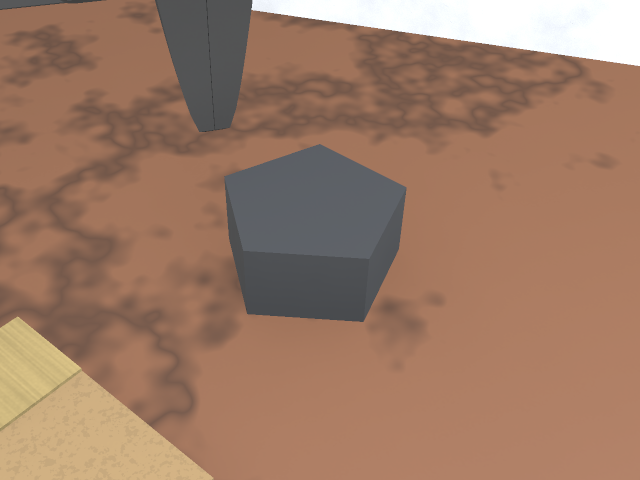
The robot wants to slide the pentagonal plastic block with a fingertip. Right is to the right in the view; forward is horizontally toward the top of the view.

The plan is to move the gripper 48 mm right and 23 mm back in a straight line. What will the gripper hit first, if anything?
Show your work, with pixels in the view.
Path of the gripper's tip: [212, 125] to [360, 169]
Height above the table: 20 mm to 20 mm
After 34 mm, a finger hits the pentagonal plastic block at [320, 144].
Answer: The pentagonal plastic block
